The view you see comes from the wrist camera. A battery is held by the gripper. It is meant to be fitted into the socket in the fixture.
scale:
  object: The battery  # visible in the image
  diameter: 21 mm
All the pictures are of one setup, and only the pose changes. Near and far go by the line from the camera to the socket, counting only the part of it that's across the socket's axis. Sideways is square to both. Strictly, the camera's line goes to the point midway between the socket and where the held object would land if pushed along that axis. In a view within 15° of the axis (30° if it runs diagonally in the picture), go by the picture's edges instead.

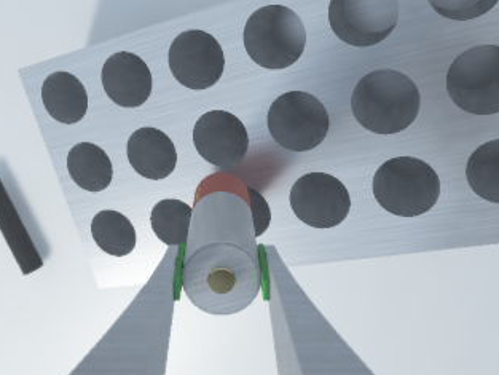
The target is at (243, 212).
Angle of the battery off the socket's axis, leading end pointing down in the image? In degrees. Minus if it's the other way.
6

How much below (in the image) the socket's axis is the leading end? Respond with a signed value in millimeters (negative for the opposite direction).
-6.5

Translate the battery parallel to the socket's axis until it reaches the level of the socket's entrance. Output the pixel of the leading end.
(224, 194)

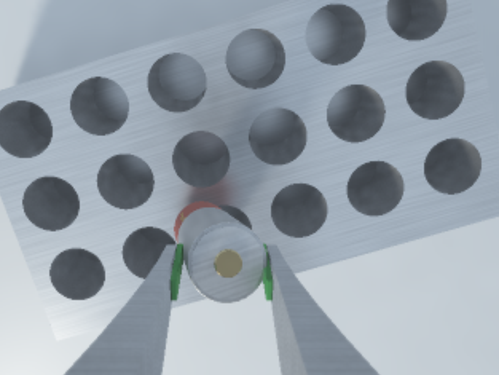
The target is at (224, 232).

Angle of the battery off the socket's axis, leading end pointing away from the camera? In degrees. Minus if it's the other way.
13

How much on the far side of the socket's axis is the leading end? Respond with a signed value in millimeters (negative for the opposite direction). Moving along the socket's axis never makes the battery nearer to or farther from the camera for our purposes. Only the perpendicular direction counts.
-3.0

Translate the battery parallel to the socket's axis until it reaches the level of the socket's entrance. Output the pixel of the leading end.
(201, 224)

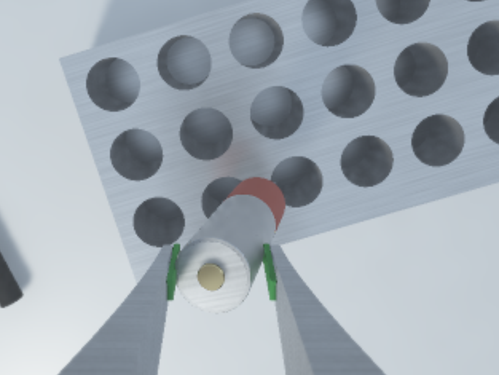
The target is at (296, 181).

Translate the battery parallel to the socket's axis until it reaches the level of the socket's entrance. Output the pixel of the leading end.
(254, 187)

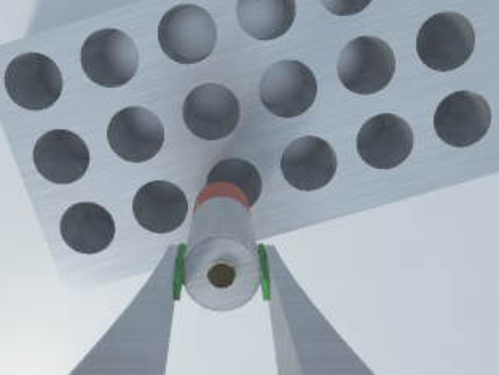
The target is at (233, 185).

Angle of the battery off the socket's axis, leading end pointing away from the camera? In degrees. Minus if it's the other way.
4

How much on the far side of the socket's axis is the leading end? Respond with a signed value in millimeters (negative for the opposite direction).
6.7

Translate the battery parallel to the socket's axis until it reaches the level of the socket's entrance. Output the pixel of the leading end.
(221, 202)

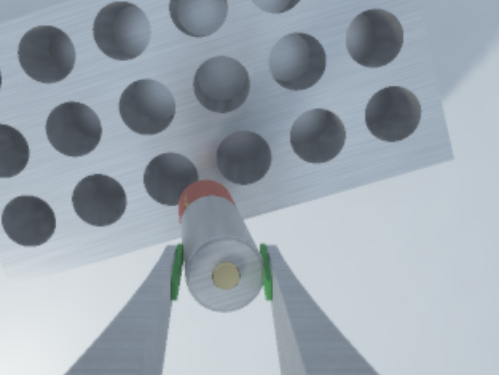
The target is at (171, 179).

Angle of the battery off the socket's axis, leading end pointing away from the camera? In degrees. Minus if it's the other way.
5

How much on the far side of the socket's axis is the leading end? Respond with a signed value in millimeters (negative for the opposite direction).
4.0

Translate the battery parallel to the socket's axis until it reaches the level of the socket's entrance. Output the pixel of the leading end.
(206, 196)

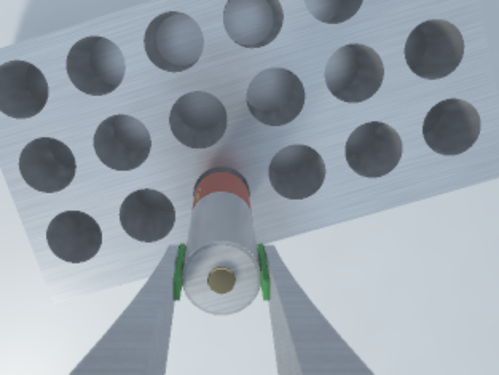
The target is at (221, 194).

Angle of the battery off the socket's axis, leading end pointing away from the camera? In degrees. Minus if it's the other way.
0

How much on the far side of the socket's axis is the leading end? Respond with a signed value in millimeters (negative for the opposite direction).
0.0

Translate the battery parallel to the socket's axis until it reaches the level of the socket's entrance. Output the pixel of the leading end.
(221, 194)

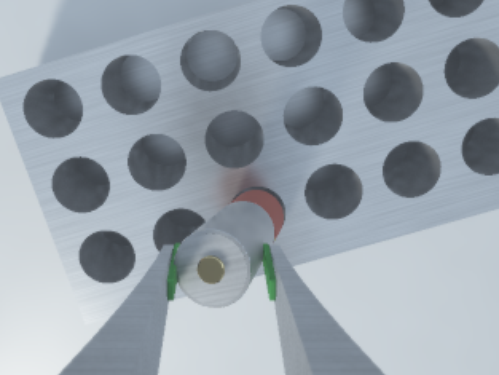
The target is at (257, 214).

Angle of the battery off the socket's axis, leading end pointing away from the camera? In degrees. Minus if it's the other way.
10

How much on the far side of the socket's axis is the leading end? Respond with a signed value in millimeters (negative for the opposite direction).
0.1

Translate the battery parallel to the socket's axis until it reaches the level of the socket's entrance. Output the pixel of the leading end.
(256, 214)

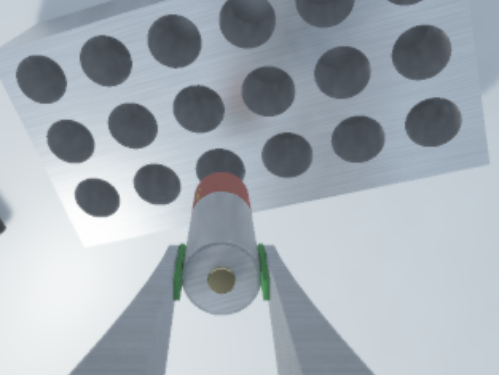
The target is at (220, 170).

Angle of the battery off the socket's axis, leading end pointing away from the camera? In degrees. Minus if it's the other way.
16

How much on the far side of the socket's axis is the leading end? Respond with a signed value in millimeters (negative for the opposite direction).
-8.8

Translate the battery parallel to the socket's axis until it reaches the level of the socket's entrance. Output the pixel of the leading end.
(230, 155)
